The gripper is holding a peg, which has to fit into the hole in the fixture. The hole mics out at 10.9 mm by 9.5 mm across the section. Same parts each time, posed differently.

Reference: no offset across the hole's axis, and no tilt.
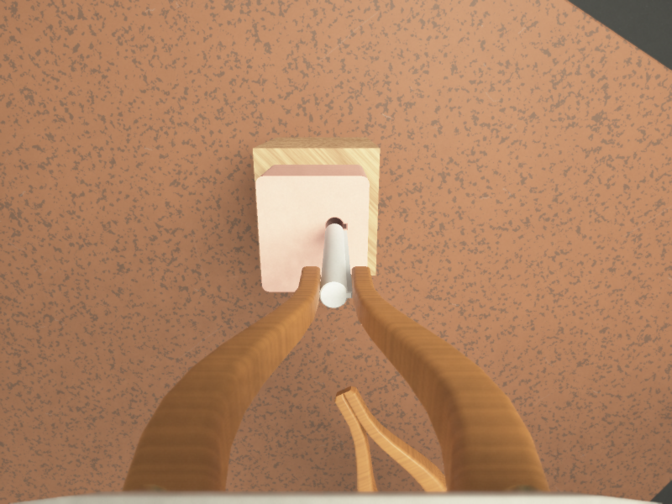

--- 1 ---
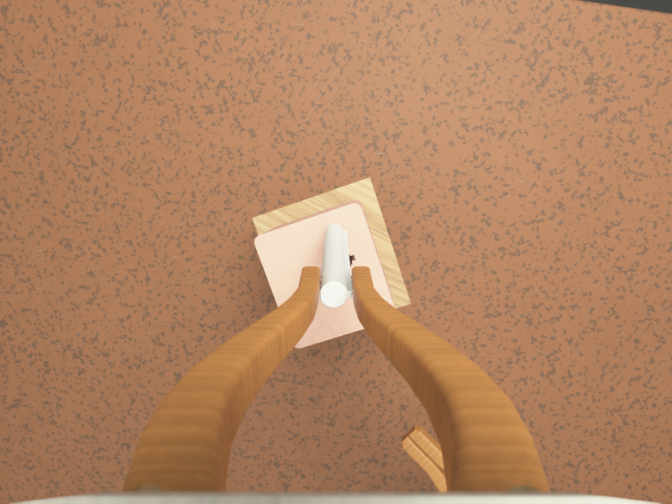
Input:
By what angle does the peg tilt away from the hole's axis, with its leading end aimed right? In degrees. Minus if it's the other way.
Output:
-3.4

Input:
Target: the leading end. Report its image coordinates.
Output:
(334, 232)

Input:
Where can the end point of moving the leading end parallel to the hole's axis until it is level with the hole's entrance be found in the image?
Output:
(334, 232)

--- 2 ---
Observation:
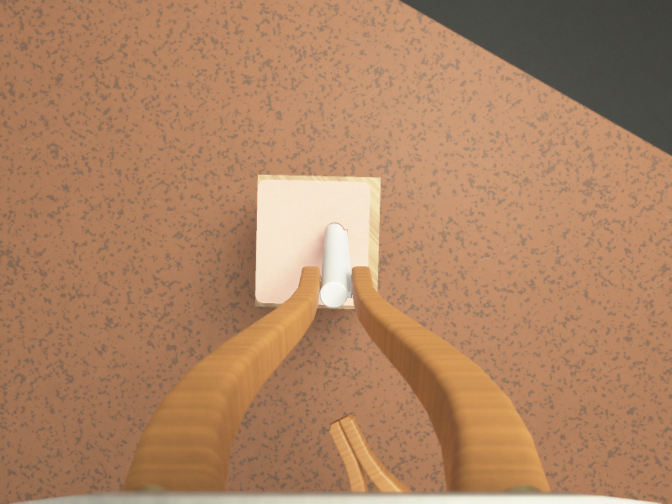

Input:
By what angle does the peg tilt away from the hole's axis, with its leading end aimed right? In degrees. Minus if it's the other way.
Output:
-0.5

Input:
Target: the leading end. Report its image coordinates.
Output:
(334, 232)

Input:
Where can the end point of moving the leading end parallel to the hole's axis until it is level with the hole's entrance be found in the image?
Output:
(334, 232)
